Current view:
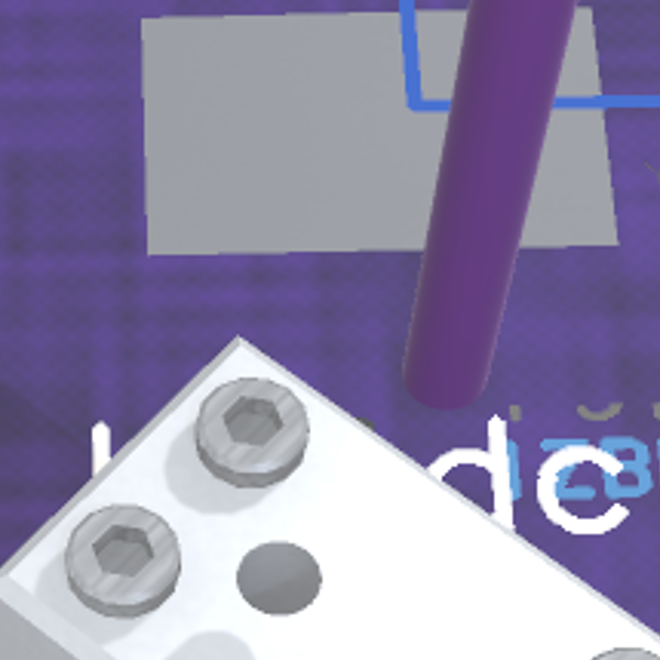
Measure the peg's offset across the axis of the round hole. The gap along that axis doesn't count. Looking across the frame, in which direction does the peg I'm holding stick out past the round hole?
To the right.
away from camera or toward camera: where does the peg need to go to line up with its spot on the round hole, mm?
toward camera, 7 mm
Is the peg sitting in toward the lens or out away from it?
out
